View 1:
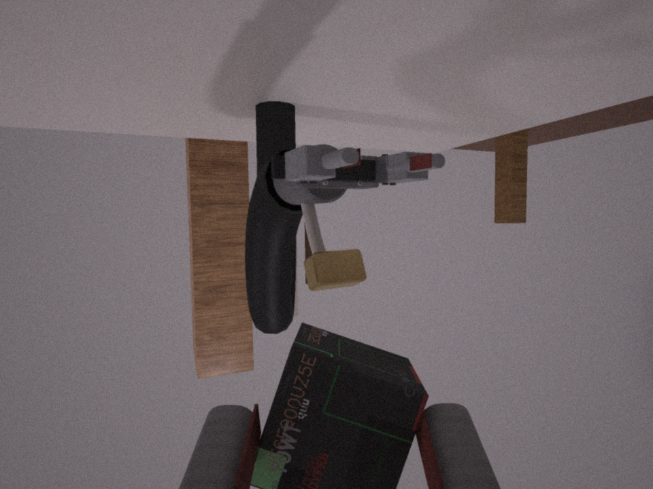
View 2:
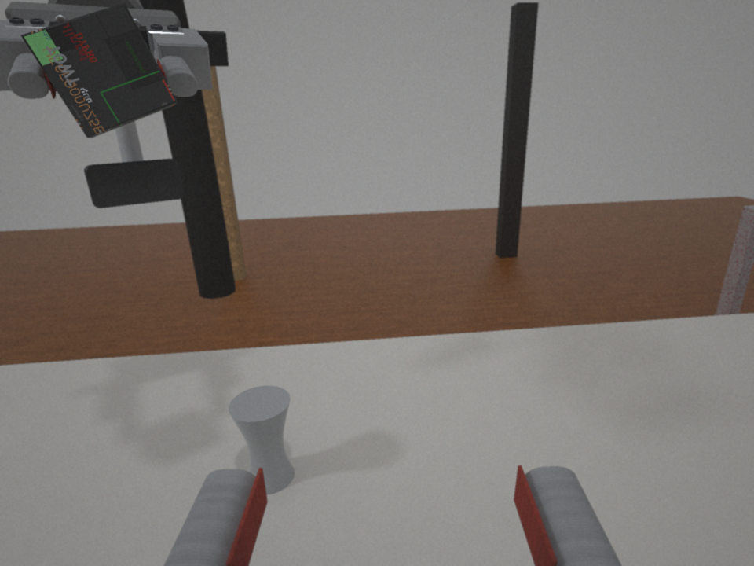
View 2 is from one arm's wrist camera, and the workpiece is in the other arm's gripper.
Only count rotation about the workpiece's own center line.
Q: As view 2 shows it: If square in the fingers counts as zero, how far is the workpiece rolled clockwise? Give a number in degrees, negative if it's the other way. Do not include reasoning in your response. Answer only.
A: -19
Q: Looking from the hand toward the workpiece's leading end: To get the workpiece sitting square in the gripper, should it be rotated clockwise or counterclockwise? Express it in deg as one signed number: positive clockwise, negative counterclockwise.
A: -19
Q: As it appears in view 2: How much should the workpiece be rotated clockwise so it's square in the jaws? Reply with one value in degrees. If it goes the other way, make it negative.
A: 19
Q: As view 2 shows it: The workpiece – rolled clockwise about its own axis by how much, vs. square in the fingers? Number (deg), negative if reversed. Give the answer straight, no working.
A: -19
